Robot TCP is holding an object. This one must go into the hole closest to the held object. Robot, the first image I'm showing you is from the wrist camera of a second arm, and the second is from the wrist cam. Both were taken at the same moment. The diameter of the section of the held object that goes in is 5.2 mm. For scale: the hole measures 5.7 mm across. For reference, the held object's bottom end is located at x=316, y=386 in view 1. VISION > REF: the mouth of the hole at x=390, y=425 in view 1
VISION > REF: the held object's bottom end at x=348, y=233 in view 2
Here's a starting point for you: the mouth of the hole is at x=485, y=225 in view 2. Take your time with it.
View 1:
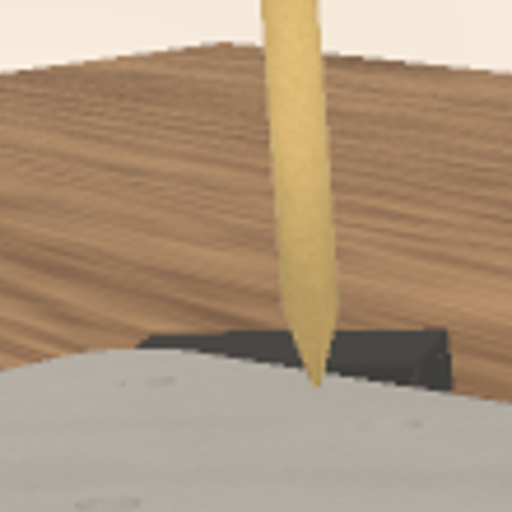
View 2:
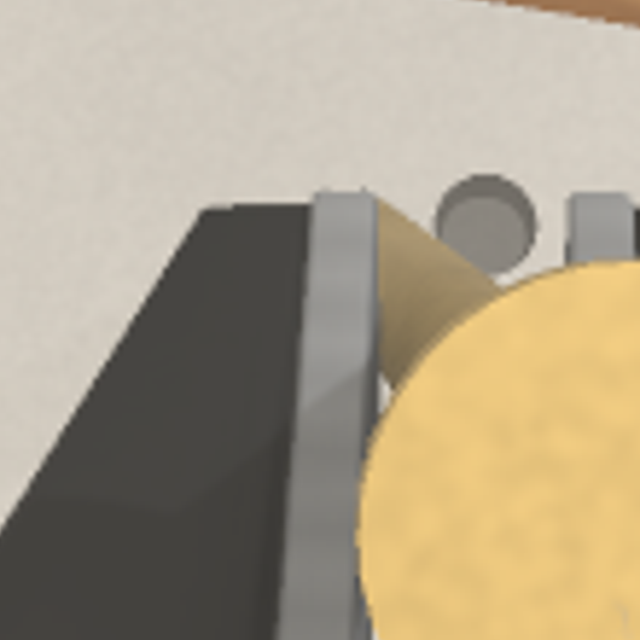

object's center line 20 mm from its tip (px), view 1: x=301, y=177
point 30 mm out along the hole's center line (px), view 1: x=354, y=95
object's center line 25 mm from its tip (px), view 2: x=392, y=280
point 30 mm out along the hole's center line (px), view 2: x=490, y=201
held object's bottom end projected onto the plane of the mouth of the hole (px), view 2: x=351, y=235
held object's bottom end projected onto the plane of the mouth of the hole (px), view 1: x=319, y=419
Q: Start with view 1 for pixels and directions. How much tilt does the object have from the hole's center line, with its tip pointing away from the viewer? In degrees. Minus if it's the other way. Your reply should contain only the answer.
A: 9
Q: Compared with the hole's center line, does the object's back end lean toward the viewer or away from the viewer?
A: toward
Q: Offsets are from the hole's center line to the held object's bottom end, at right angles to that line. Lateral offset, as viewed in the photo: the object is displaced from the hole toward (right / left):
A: Left
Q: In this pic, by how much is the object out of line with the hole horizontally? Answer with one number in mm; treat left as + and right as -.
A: +6.2 mm
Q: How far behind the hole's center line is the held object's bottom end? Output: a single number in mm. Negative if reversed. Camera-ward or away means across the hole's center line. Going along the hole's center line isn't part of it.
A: 3.9
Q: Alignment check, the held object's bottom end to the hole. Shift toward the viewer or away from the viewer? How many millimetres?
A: 3.9 mm toward
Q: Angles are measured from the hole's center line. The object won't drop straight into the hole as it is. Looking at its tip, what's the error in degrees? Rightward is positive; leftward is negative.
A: -2°
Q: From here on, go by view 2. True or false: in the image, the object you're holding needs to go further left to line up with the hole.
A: False
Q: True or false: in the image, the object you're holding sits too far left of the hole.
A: True
